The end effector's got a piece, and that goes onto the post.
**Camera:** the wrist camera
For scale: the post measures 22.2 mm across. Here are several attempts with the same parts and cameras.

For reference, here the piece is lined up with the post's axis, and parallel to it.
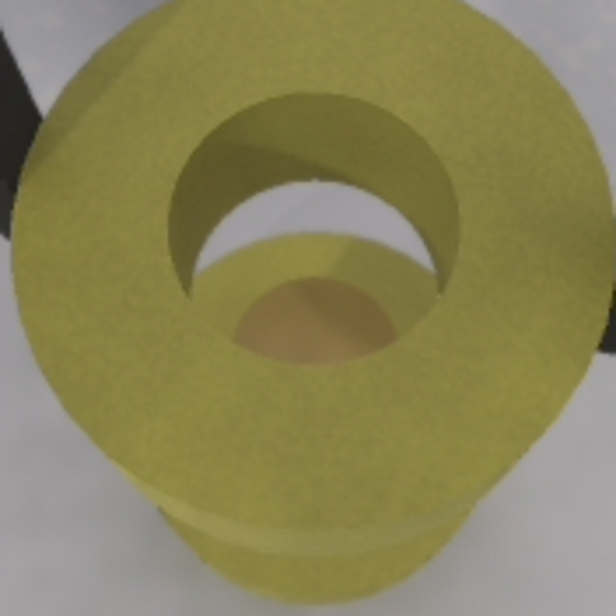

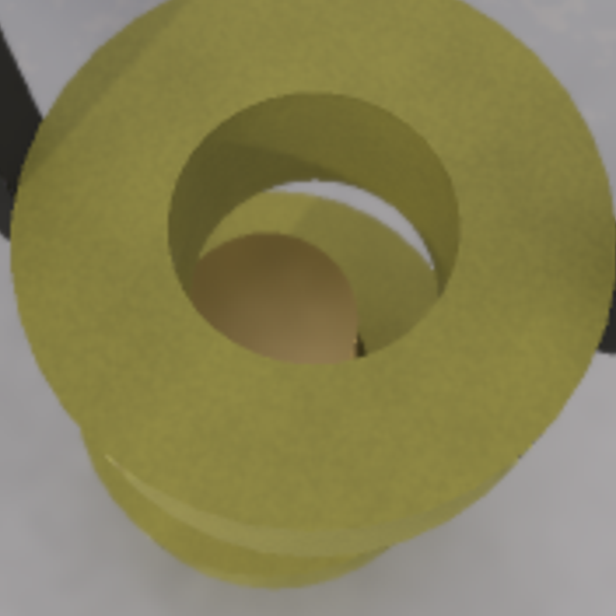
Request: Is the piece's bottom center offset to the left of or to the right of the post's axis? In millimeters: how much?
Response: 6 mm right
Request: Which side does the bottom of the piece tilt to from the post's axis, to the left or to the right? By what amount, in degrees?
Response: 0 deg
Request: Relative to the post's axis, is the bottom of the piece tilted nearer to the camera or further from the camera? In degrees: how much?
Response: 0 deg
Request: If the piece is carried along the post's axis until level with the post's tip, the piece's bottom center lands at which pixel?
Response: (314, 331)
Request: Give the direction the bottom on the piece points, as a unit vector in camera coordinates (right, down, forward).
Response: [0.00, 0.35, 0.94]

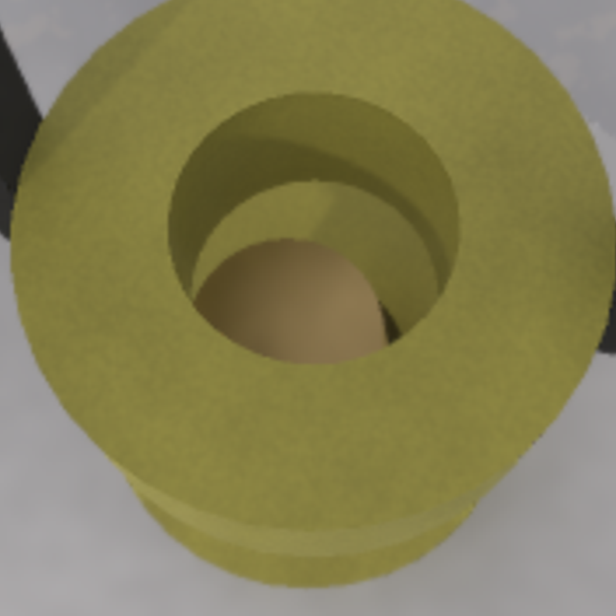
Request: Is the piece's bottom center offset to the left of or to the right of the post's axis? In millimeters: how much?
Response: 4 mm right
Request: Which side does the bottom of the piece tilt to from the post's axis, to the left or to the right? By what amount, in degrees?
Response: 6 deg left
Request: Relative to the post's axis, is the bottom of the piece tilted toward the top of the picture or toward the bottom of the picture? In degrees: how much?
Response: 5 deg down
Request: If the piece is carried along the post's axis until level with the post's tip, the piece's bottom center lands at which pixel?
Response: (318, 304)
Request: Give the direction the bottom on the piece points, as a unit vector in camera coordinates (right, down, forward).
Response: [0.00, 0.35, 0.94]

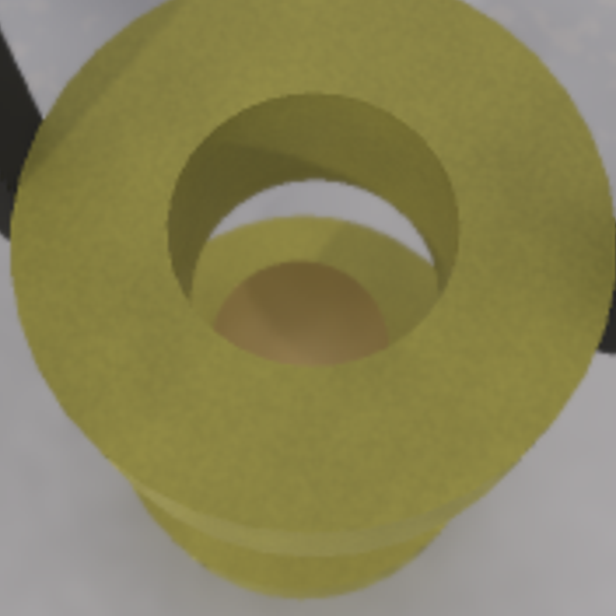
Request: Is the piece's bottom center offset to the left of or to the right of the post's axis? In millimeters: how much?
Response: 2 mm right
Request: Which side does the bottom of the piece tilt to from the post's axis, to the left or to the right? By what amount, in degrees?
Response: 0 deg
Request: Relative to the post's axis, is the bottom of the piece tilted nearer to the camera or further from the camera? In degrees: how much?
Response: 0 deg
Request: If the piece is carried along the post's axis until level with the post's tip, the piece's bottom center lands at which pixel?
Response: (315, 346)
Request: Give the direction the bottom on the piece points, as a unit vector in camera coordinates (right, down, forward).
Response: [0.00, 0.34, 0.94]

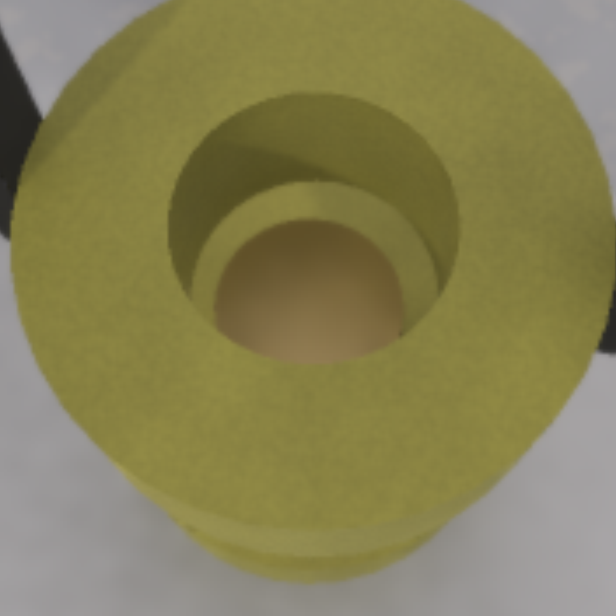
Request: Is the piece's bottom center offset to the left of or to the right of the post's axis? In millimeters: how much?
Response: 1 mm right
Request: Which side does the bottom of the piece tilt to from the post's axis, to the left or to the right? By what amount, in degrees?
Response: 0 deg
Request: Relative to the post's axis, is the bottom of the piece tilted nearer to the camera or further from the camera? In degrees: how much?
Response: 0 deg
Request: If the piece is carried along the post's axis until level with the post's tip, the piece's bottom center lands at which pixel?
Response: (314, 323)
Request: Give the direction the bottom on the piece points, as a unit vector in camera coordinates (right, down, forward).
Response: [0.00, 0.35, 0.94]

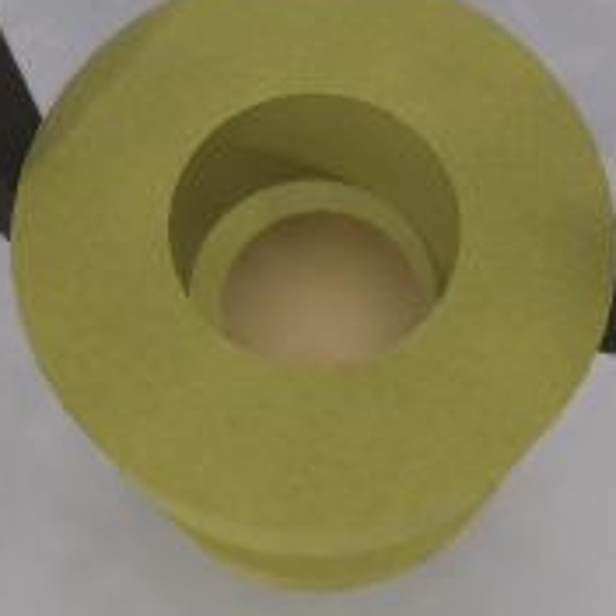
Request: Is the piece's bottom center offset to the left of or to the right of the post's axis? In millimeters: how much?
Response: 1 mm left
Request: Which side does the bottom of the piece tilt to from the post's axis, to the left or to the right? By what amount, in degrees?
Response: 1 deg left
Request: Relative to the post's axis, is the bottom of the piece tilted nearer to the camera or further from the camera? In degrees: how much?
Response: 0 deg
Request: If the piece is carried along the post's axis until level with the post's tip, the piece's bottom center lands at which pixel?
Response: (313, 303)
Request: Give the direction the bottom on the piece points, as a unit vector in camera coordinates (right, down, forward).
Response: [-0.01, 0.34, 0.94]

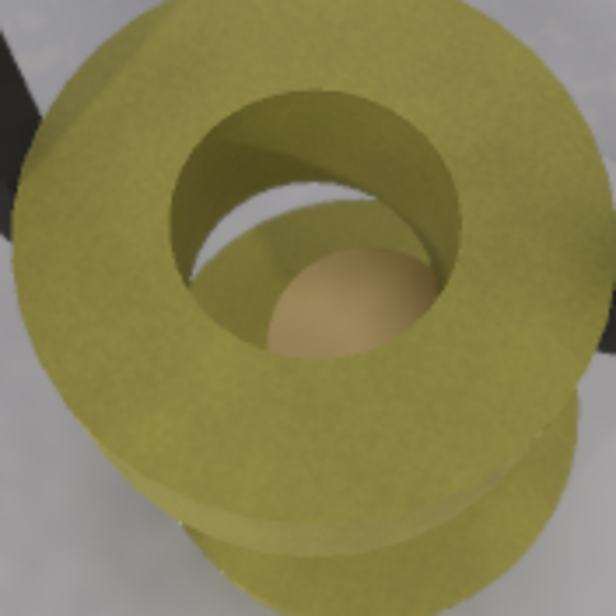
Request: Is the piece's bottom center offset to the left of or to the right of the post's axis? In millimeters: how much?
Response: 6 mm left
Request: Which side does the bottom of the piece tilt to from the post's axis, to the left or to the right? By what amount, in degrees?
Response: 1 deg left
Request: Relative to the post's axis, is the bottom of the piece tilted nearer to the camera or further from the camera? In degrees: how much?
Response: 2 deg nearer
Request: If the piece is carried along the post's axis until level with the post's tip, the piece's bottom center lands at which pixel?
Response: (313, 299)
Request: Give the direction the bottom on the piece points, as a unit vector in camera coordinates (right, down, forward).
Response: [-0.01, 0.37, 0.93]

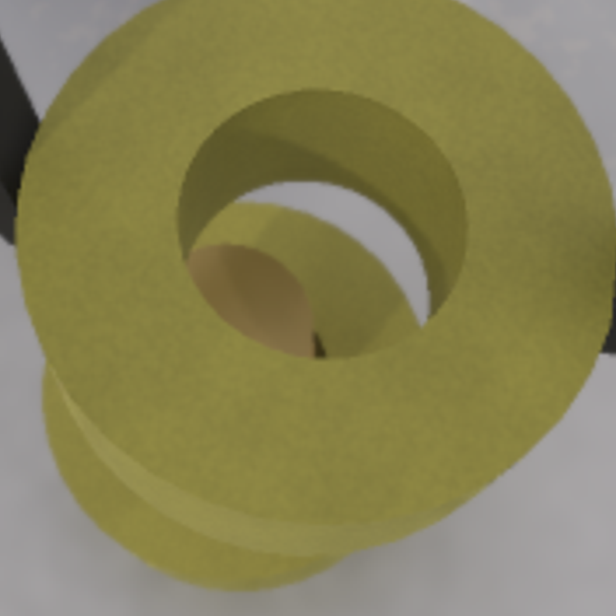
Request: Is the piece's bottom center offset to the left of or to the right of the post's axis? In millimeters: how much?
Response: 10 mm right
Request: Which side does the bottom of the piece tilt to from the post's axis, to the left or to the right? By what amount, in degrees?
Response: 5 deg left
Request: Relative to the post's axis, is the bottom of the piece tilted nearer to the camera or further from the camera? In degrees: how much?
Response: 0 deg
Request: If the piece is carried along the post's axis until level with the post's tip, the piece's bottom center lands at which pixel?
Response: (307, 339)
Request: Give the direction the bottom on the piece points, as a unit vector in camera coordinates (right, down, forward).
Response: [-0.09, 0.36, 0.93]
